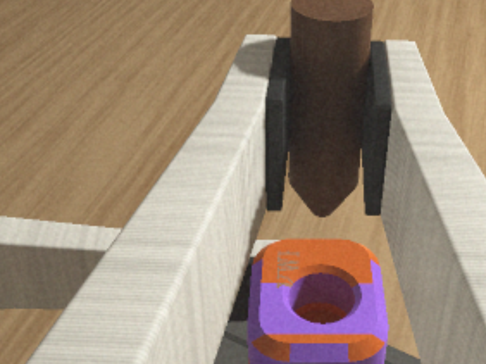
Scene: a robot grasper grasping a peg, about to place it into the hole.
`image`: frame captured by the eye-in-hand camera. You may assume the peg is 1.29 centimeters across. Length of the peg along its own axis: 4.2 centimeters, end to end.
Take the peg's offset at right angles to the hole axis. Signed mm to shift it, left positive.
-0.8 mm
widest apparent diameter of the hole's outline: 67 px
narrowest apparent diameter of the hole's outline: 51 px
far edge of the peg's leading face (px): [322, 202]
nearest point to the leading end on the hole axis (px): [326, 202]
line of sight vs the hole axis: 43°
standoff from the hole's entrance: 24.8 mm

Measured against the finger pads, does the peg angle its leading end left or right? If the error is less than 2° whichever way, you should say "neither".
neither
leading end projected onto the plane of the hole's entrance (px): [317, 301]
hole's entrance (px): [321, 293]
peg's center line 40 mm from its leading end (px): [331, 15]

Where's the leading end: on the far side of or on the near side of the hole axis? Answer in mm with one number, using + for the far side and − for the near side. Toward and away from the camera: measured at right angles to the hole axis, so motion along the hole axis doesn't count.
-2.4

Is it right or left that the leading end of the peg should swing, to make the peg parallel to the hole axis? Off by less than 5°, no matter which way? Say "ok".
ok
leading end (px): [321, 209]
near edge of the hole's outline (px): [320, 319]
